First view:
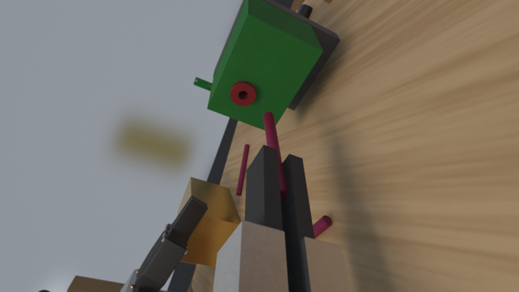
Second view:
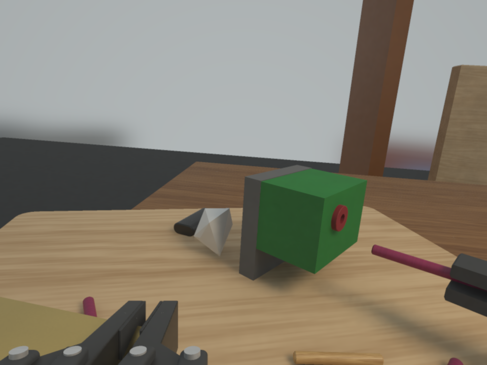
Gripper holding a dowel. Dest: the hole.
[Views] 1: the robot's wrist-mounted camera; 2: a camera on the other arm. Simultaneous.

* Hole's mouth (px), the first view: (243, 95)
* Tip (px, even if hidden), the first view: (268, 115)
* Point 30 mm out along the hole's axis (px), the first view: (242, 118)
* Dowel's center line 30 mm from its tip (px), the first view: (272, 141)
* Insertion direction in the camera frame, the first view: [-0.02, -0.65, 0.76]
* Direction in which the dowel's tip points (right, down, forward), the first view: [-0.05, -0.60, 0.80]
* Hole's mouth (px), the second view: (342, 218)
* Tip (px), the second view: (372, 249)
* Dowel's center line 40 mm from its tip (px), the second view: (436, 269)
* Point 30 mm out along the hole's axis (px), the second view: (384, 231)
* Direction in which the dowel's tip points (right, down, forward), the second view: [-0.79, -0.21, 0.57]
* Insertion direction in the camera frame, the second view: [-0.75, -0.21, 0.62]
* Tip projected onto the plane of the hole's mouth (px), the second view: (342, 238)
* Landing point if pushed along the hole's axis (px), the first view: (267, 98)

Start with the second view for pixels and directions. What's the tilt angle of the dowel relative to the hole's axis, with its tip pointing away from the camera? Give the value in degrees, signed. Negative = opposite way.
-3.3

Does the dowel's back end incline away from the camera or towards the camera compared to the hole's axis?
Away

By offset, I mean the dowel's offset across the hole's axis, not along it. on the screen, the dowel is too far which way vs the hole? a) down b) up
a

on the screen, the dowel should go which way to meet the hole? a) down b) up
b

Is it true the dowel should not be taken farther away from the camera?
Yes

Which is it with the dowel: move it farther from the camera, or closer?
Move it closer to the camera, 11.4 mm.

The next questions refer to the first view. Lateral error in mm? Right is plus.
17.8 mm

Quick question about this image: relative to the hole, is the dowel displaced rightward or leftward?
It's displaced rightward.
